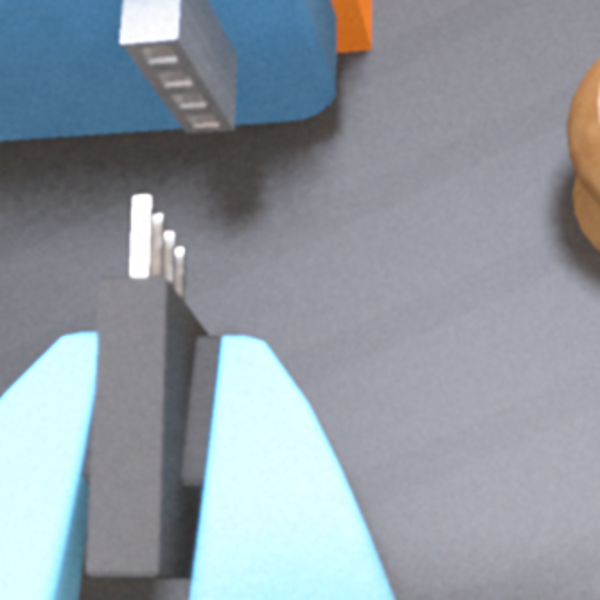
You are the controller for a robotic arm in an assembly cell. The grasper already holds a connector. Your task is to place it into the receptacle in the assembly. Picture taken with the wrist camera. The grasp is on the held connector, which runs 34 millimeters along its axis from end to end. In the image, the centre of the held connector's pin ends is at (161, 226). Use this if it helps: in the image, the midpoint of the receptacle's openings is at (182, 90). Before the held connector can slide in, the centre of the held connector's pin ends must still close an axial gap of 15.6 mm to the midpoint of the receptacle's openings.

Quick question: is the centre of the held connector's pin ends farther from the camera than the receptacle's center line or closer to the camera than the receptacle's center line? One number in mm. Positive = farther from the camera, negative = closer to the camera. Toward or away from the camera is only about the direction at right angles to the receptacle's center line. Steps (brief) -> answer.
Leading end at (161, 226), receptacle at (182, 90)
Gap along the axis ≈ 15.6 mm
Pushed straight in, it lands at (170, 83)
Its miss has a component of 5.3 px closer to the camera
Scale that way ≈ 4.37 px/mm
Offset = 5.3 / 4.37 = 1.2 mm
Answer: -1.2

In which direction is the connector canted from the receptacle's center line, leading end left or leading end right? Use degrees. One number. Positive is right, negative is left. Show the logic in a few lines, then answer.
Leading end at (161, 226)
30 mm back along its center line: (153, 532)
If it were straight, that would be at (143, 532)
The difference has a component of 9.9 px right
At about 10.82 px/mm, that's 9.9 / 10.82 = 0.9 mm
Its rear end leans asin(0.9 / 30) = 2° that way, so its leading end points left
Answer: -2

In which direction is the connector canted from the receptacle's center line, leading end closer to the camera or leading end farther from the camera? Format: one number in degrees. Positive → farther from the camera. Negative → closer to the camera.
1

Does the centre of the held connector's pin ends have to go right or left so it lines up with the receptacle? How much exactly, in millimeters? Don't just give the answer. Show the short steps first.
Leading end at (161, 226), receptacle at (182, 90)
Gap along the axis ≈ 15.6 mm
Pushed straight in, it lands at (170, 83)
Its miss has a component of 11.8 px left
Scale that way ≈ 9.67 px/mm
Offset = 11.8 / 9.67 = 1.2 mm
Answer: 1.2 mm right

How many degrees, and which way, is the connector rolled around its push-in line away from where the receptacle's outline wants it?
6° clockwise.

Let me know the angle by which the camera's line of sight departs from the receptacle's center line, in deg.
64

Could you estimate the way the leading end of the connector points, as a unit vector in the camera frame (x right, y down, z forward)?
[0.00, -0.97, 0.25]

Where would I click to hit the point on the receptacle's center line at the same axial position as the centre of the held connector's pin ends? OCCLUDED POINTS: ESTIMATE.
(173, 231)

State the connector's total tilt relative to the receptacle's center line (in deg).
2
